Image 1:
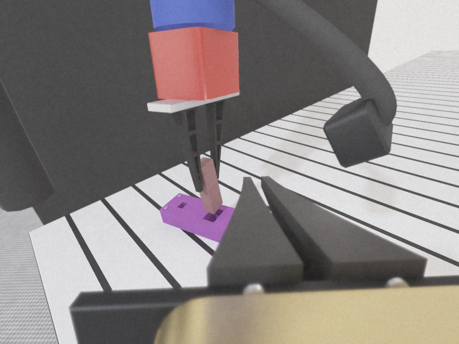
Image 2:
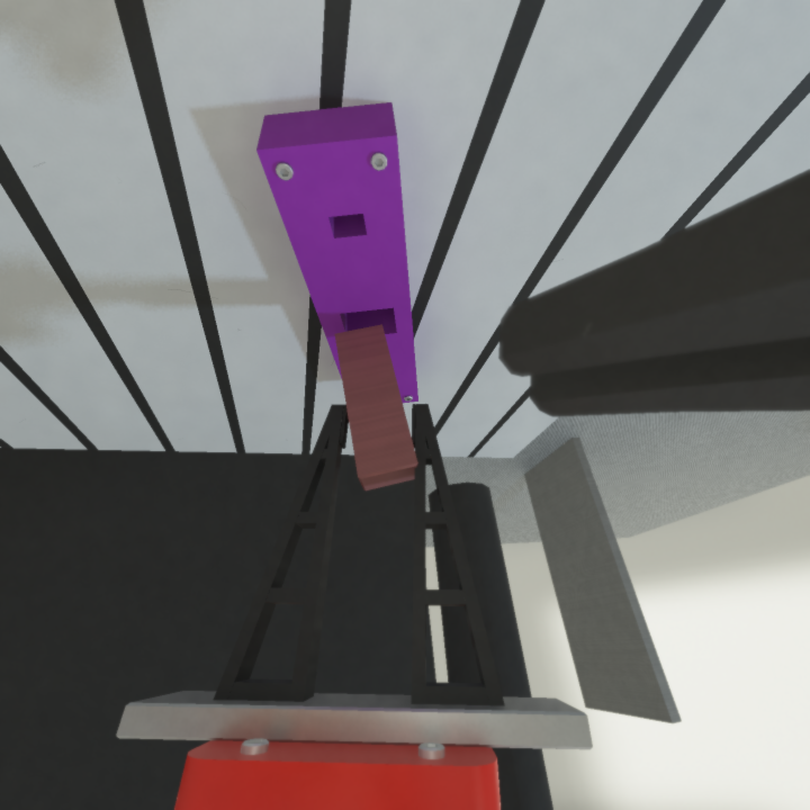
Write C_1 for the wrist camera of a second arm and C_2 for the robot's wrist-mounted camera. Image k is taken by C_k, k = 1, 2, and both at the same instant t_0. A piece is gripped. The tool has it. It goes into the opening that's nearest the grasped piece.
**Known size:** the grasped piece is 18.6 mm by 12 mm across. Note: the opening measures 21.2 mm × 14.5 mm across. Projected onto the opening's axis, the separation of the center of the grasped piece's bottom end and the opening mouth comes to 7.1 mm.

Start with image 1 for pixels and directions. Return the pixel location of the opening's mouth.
(213, 214)

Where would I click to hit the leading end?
(214, 207)

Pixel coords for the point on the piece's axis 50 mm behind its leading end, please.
(204, 171)

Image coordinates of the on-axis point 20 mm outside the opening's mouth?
(210, 200)

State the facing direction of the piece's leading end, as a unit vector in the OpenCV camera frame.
[0.15, 0.79, 0.59]

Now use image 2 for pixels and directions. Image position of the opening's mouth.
(369, 323)

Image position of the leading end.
(360, 338)

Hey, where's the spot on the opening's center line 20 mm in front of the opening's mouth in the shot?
(371, 362)

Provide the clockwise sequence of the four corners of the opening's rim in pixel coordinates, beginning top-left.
(339, 313), (393, 307), (396, 332), (347, 338)

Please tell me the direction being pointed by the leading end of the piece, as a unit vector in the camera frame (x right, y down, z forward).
[-0.23, -0.82, 0.52]

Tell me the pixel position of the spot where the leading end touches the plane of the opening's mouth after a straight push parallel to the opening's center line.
(360, 325)

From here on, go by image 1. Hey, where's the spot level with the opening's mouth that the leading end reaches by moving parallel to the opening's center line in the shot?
(214, 212)

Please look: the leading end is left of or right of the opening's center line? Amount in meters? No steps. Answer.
Right, 0.0022 m

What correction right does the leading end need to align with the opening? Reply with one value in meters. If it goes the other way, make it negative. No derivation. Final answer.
-0.0022

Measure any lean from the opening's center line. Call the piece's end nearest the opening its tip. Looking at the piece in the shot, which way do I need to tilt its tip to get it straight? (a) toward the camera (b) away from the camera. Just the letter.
a

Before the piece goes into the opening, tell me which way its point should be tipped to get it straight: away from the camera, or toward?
Toward

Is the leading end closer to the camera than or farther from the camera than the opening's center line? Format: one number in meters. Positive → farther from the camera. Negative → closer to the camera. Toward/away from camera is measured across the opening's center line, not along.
0.0032

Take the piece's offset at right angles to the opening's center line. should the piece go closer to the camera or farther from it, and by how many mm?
closer to the camera, 3.2 mm

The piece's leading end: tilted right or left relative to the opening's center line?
Right

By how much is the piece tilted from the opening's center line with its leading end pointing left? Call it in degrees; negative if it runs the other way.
-5

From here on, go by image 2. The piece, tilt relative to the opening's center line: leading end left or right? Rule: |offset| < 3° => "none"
Left

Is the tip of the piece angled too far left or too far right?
Too far left
